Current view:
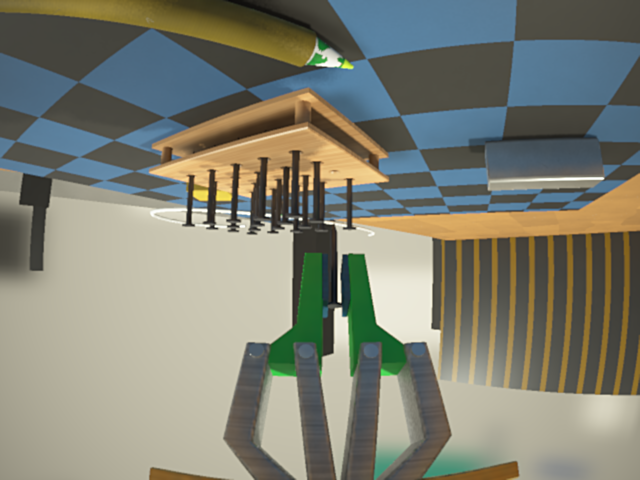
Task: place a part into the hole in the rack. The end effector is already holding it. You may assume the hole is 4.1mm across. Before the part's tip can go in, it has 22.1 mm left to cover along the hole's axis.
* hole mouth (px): (334, 171)
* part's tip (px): (333, 223)
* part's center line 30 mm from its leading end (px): (334, 293)
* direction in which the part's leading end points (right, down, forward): [0.01, -0.90, 0.43]
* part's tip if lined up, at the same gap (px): (334, 223)
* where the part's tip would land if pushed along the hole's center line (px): (334, 171)
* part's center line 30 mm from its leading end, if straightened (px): (333, 296)

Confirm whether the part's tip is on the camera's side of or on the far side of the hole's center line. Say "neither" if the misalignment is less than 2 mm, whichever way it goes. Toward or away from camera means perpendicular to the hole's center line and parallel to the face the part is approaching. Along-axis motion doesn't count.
neither

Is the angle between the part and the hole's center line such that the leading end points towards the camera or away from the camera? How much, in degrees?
away, 21.3°

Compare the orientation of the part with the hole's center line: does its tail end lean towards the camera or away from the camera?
towards

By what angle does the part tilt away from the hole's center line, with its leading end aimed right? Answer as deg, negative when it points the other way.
-0.8
